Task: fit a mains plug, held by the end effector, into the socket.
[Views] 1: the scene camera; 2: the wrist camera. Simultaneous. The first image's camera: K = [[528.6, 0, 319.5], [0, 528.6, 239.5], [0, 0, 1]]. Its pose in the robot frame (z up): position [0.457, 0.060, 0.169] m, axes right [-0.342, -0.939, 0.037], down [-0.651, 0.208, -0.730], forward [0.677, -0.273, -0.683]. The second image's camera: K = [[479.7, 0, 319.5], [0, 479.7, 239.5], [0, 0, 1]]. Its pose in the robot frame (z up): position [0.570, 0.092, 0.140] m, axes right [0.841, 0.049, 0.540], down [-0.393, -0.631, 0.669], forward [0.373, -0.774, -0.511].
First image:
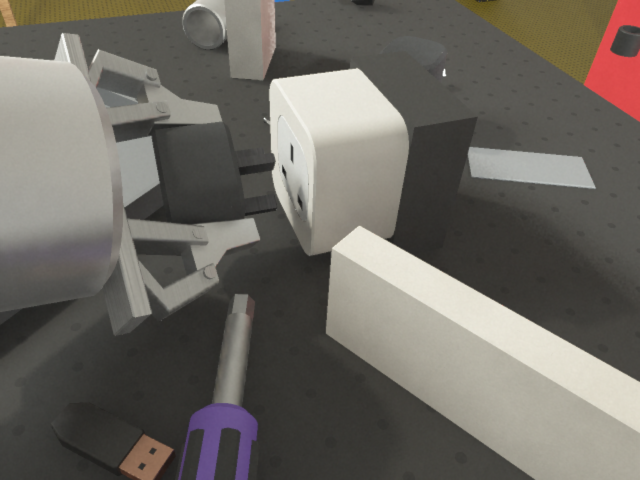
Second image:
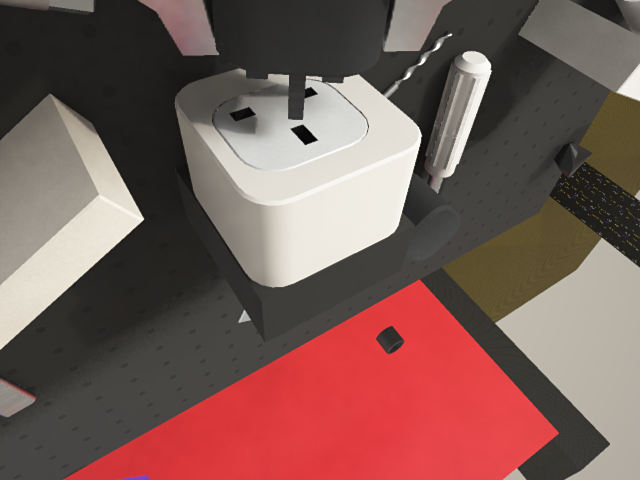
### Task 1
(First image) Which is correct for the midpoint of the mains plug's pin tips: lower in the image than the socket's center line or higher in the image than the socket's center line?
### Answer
higher
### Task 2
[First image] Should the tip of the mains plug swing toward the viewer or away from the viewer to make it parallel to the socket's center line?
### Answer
away
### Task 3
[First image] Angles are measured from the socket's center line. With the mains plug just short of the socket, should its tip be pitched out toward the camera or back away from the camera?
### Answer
Back away from the camera
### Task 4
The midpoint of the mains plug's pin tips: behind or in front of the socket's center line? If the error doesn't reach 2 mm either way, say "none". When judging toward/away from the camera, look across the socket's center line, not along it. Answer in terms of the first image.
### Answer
none
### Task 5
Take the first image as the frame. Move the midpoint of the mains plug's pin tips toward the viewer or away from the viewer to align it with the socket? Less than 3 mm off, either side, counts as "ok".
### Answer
ok
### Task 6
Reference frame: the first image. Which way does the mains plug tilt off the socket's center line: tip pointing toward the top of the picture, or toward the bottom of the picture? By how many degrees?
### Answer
down, 1°
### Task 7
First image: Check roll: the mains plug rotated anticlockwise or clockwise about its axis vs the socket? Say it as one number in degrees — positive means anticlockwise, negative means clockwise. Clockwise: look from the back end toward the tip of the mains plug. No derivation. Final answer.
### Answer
-31
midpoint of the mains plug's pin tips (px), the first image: (272, 169)
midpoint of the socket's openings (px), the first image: (291, 168)
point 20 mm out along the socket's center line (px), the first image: (245, 177)
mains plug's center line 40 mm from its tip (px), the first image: (173, 184)
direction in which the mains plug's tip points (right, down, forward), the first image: [0.95, -0.18, 0.24]
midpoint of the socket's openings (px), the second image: (290, 120)
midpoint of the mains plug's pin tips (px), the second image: (295, 96)
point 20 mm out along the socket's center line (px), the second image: (290, 57)
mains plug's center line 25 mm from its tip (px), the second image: (299, 6)
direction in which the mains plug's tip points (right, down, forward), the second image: [-0.08, 0.65, 0.76]
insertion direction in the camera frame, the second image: [-0.05, 0.63, 0.77]
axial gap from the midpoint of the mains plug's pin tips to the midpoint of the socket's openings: 8.2 mm
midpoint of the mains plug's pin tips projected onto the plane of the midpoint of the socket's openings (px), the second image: (294, 120)
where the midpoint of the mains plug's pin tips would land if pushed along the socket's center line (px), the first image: (291, 166)
